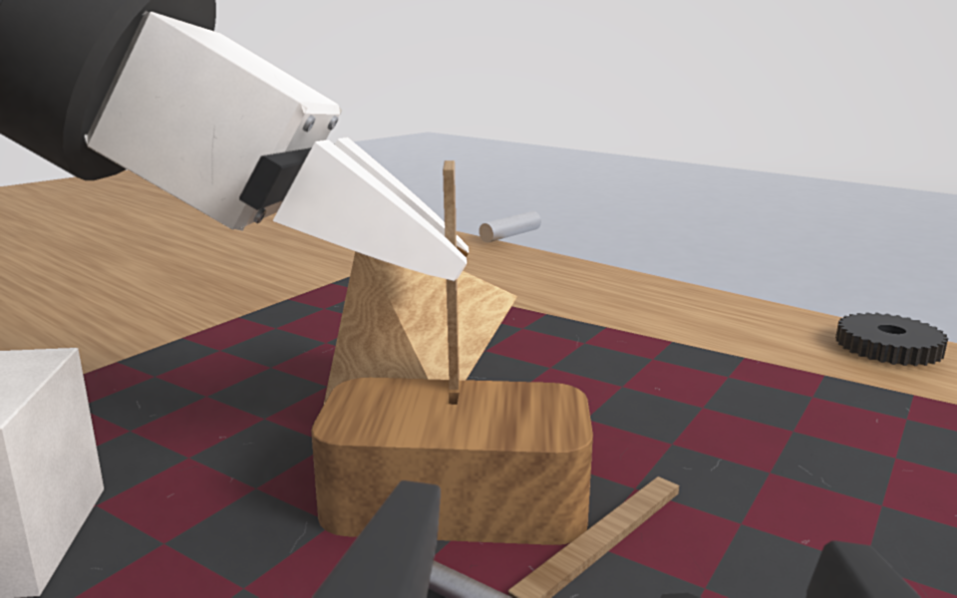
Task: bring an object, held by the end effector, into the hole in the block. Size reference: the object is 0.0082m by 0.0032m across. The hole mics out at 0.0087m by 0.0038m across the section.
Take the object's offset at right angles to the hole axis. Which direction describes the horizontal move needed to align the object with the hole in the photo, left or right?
Left
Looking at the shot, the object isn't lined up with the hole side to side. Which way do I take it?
Left
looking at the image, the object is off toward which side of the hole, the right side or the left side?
the right side
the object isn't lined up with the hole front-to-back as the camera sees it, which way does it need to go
forward, toward the camera
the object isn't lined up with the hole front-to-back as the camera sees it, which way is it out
back, away from the camera
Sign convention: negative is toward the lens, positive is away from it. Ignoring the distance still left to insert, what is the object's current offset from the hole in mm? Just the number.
10.1
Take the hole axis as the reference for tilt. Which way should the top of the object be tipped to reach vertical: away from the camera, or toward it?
away
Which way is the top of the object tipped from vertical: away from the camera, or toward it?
toward
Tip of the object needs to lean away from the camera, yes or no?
No
